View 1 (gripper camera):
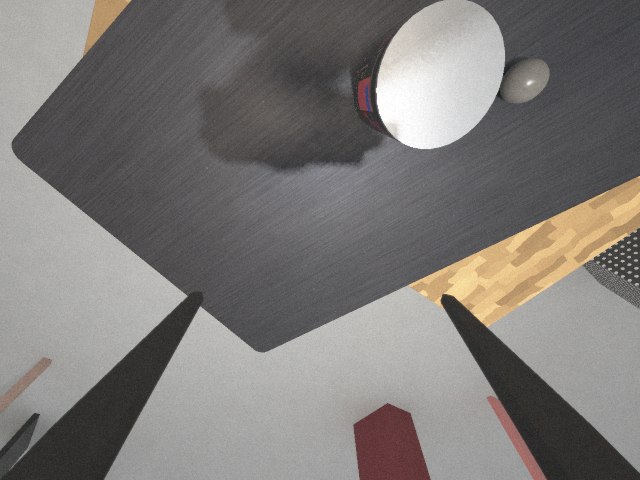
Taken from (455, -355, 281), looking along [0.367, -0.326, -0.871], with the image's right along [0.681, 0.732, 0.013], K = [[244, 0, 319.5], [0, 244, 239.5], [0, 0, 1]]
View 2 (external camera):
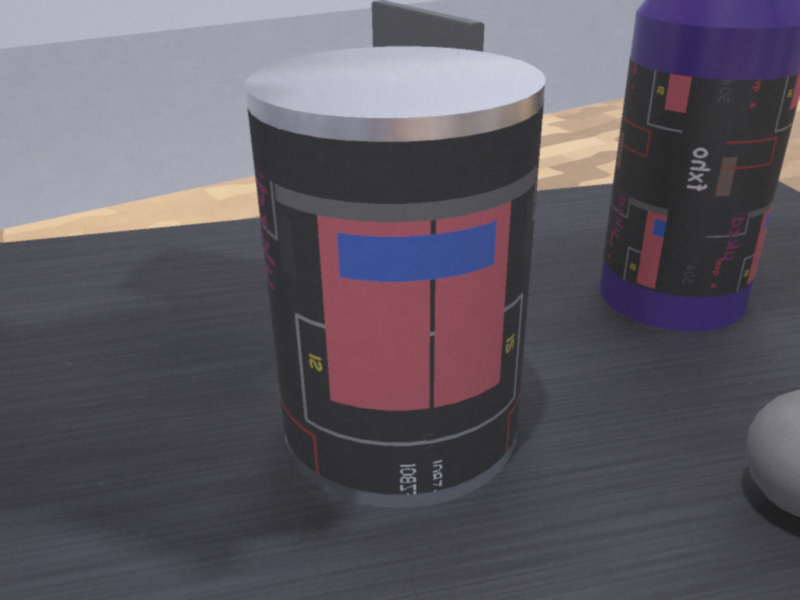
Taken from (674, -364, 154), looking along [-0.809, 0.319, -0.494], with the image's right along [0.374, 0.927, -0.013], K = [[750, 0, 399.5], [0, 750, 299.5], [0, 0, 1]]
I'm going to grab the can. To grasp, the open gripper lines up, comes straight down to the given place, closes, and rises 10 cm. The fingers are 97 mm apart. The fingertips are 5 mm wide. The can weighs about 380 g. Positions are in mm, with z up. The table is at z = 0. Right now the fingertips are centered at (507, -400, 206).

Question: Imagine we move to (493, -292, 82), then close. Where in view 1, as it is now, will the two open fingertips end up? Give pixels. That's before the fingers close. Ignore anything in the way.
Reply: (351, 75) and (491, 79)

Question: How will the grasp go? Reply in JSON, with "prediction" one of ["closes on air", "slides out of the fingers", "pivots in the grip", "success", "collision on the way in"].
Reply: {"prediction": "success"}

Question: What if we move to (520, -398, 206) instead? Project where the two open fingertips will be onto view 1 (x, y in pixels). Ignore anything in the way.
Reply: (232, 310) and (460, 312)

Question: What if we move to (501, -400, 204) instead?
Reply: (192, 283) and (432, 286)

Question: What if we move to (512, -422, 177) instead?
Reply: (210, 285) and (387, 287)

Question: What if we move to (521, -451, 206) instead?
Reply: (168, 366) and (364, 366)

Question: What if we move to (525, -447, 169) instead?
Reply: (208, 310) and (363, 312)

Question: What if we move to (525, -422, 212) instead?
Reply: (203, 352) and (423, 354)

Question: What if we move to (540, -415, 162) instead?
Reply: (263, 288) and (415, 289)

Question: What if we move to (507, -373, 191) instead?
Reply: (254, 236) and (481, 240)
